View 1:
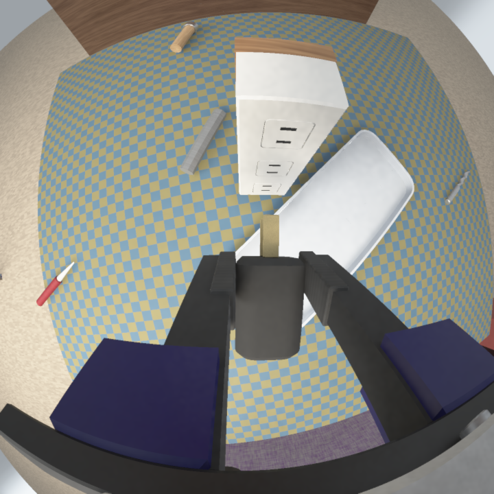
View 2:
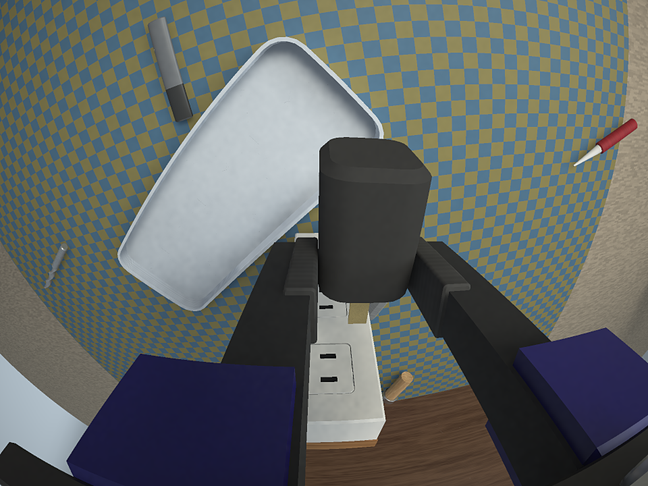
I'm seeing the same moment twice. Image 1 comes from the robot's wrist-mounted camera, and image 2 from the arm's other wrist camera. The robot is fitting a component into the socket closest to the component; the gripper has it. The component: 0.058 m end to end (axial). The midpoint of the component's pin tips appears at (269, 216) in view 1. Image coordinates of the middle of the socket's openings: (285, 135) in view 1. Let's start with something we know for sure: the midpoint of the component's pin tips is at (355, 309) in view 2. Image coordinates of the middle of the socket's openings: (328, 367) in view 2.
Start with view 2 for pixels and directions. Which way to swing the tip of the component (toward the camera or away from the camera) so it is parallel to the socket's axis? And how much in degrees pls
Away, 2°
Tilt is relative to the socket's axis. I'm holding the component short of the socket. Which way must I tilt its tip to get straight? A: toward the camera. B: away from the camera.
B
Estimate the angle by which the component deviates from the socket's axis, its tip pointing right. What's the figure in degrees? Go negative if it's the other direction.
-1
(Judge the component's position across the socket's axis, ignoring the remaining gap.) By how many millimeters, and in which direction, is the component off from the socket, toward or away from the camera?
1.7 mm away from the camera
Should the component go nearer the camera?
Yes
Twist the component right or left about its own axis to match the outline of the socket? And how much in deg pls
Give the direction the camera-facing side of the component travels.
Right, 1°
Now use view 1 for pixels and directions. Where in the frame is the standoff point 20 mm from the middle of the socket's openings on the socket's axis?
(288, 174)
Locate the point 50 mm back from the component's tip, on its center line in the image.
(266, 330)
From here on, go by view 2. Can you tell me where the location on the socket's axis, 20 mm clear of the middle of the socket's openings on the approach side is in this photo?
(329, 342)
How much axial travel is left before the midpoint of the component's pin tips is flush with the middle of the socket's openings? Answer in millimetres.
39.5 mm
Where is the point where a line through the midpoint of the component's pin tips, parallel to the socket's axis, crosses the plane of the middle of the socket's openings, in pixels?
(348, 365)
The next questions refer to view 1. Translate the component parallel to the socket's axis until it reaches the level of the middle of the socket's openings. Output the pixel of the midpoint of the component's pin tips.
(266, 135)
